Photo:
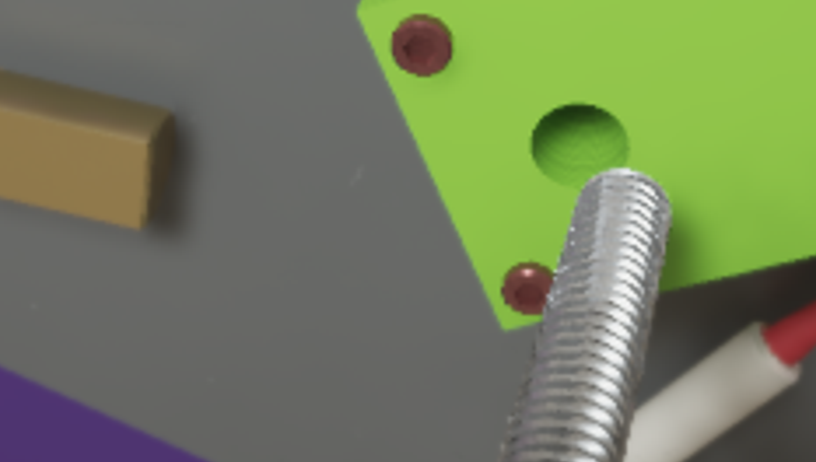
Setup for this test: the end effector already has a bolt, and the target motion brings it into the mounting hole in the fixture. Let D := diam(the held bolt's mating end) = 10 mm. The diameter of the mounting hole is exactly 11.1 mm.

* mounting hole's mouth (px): [579, 146]
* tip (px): [624, 206]
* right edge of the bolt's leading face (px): [671, 213]
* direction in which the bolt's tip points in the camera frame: [0.19, -0.52, 0.83]
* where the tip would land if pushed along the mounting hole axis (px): [628, 130]

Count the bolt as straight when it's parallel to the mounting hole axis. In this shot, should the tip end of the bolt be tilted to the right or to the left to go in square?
It should be tilted to the left.

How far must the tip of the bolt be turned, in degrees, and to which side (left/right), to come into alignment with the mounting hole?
6 degrees, left

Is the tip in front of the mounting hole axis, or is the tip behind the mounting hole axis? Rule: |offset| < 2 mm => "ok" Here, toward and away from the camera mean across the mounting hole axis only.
in front
